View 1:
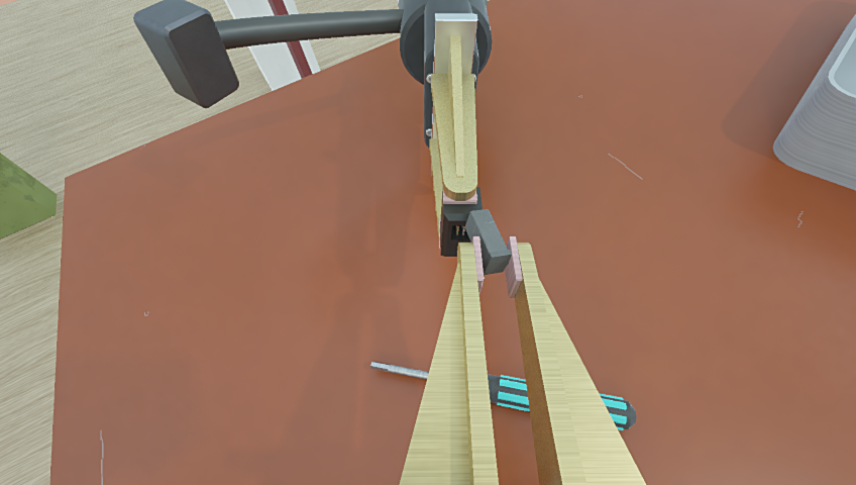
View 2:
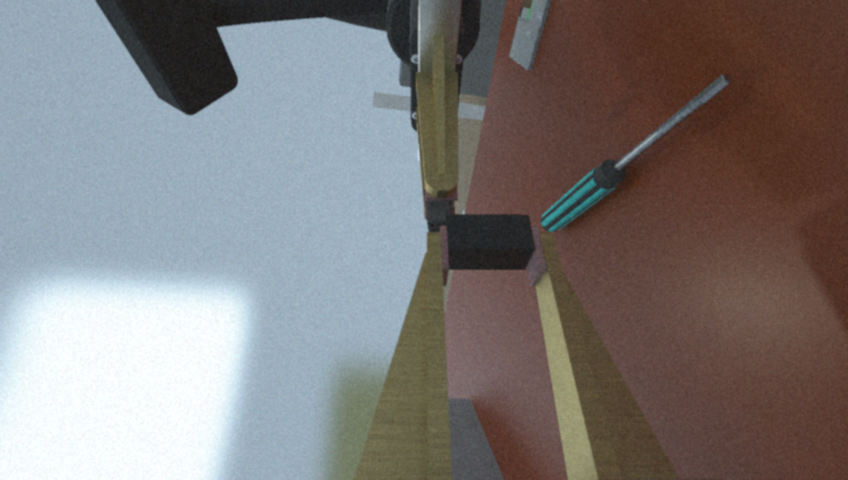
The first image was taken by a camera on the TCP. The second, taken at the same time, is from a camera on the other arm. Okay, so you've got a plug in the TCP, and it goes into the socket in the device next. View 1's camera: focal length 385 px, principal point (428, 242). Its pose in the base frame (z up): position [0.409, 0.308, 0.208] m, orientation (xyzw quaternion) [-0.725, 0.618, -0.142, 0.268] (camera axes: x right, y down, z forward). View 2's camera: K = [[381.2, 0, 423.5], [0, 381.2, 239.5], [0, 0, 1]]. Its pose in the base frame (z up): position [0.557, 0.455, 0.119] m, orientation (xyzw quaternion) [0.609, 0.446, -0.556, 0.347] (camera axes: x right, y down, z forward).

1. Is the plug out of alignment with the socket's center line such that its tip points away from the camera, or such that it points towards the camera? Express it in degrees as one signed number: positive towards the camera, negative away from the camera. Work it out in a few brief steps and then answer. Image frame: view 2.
Tip at (440, 227)
10 mm back along its center line: (438, 211)
If it were straight, that would be at (439, 206)
The difference has a component of 3.9 px away from the camera
At about 1.52 px/mm, that's 3.9 / 1.52 = 2.6 mm
Its back end leans asin(2.6 / 10) = 15° that way, so its tip points towards the camera
So: +15
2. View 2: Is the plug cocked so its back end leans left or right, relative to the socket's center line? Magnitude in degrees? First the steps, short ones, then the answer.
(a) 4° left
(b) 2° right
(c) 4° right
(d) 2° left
Tip at (440, 227)
10 mm back along its center line: (438, 211)
If it were straight, that would be at (439, 206)
The difference has a component of 1.1 px left
At about 2.47 px/mm, that's 1.1 / 2.47 = 0.4 mm
Its back end leans asin(0.4 / 10) = 2° that way, so its tip points right
So: d
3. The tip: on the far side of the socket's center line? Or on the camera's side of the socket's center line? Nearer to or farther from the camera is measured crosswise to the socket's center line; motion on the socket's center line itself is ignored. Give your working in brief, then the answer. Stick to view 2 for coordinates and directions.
View 2: tip at (440, 227), socket at (471, 222)
View 1: tip at (476, 218), socket at (461, 233)
Let g be the gap along the axis, d the offset away from view 2's camera, and s the offset to the right in view 2
s ≈ -11.8 mm
In view 2 it looks -0.5 mm out along the axis: 0.81 g - 0.58 d - 0.03 s = -0.5
In view 1 it looks 6.1 mm across the axis (right is positive): 0.97 d - 0.25 s = 6.1
Solving: g = 1.3 mm, d = 3.2 mm
So: far side
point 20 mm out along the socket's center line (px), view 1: (464, 276)
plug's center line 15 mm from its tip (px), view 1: (490, 250)
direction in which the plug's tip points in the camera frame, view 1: [-0.27, -0.79, 0.55]
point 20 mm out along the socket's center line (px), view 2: (467, 182)
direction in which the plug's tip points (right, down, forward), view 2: [0.03, 0.66, -0.75]
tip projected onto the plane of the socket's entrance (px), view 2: (440, 229)
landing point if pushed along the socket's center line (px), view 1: (476, 215)
